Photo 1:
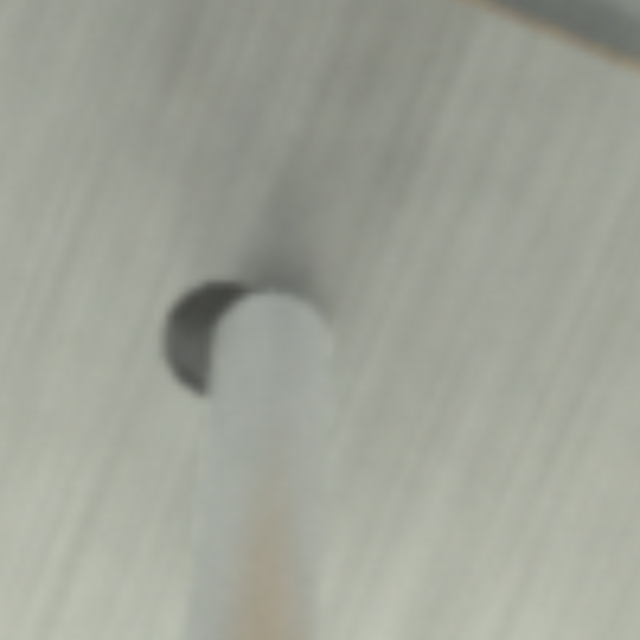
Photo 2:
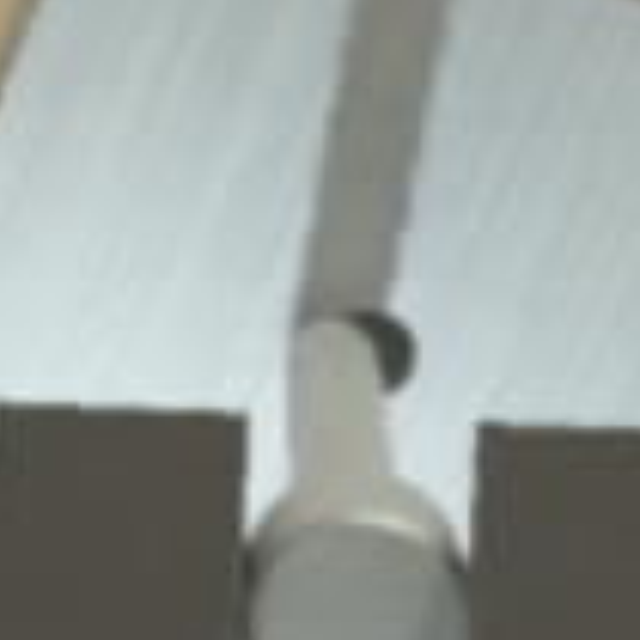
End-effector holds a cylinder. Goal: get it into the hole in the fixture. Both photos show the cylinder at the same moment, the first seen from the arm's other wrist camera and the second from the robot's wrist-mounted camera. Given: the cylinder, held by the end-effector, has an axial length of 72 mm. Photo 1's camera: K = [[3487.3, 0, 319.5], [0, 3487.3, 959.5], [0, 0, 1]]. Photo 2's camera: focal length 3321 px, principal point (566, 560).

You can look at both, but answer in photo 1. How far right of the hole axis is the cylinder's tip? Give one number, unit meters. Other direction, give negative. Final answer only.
0.003
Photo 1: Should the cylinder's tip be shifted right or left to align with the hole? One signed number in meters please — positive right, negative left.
-0.003
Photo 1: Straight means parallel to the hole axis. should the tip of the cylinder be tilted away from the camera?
yes
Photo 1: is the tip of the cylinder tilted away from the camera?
no
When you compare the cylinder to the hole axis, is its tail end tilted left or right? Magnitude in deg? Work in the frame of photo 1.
1 deg left
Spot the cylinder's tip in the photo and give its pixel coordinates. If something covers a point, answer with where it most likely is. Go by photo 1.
(272, 343)
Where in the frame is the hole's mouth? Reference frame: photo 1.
(222, 340)
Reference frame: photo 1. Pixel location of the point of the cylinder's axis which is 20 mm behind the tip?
(260, 508)
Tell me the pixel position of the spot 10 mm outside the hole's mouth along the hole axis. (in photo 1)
(219, 389)
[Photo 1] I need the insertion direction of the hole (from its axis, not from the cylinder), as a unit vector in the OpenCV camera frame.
[-0.01, -0.43, 0.90]
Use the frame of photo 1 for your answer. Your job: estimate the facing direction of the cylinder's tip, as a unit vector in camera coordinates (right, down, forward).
[0.02, -0.58, 0.81]
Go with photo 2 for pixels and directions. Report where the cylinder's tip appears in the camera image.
(331, 364)
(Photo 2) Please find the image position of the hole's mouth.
(370, 354)
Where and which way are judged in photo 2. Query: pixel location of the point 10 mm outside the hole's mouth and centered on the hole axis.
(370, 405)
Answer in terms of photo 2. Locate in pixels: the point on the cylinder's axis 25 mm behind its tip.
(339, 438)
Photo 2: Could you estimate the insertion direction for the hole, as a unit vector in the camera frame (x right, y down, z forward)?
[-0.05, -0.42, 0.91]
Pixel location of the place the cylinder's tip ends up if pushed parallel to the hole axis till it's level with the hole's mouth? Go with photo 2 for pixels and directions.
(331, 357)
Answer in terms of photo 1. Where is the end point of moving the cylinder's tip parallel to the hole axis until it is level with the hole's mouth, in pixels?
(272, 335)
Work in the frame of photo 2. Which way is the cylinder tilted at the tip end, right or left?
Left
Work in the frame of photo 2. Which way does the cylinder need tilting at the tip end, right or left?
Right
